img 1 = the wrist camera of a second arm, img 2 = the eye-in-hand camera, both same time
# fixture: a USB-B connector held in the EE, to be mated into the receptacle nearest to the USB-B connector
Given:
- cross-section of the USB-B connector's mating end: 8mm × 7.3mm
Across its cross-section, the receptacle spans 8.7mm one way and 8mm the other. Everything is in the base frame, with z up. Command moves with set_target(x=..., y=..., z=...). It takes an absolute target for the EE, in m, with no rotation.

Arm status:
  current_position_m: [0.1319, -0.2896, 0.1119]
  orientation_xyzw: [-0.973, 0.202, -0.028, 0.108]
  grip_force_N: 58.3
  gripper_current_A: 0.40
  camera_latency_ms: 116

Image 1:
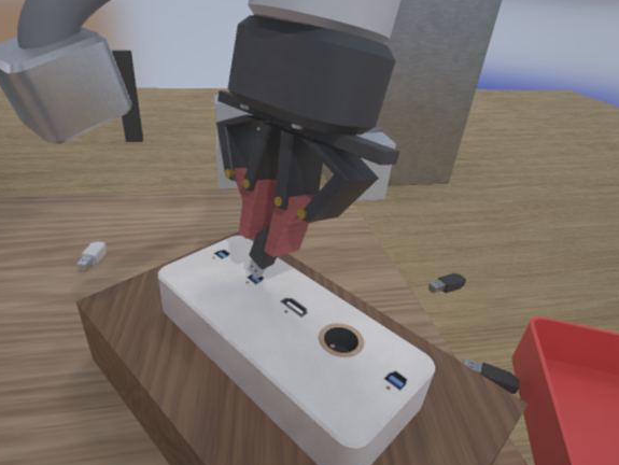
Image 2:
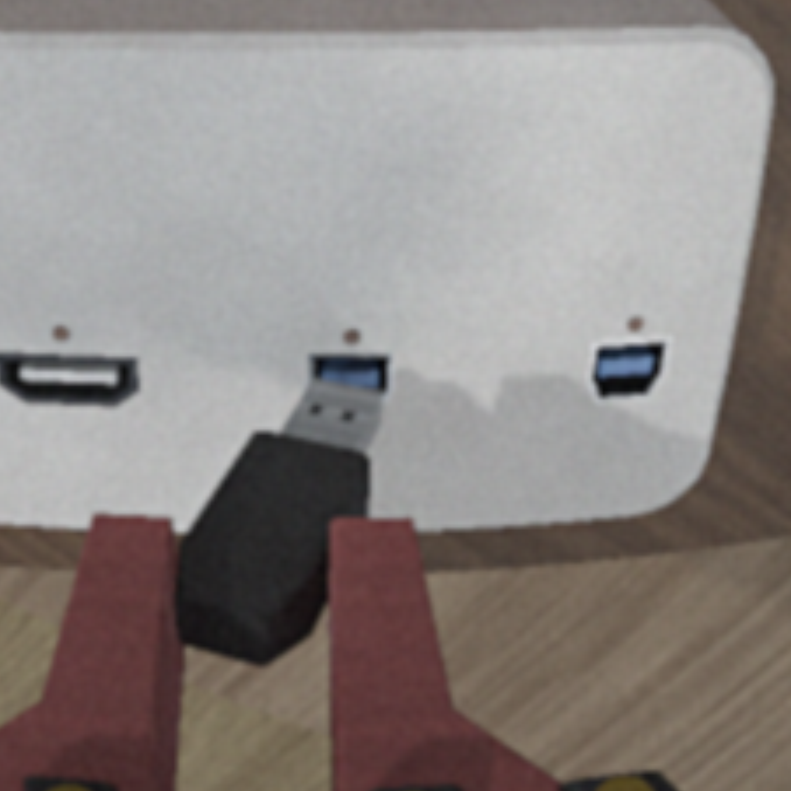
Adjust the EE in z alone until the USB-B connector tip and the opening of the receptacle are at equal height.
set_target(x=0.1319, y=-0.2896, z=0.1067)
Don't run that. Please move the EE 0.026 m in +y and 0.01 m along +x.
set_target(x=0.1419, y=-0.2636, z=0.1119)
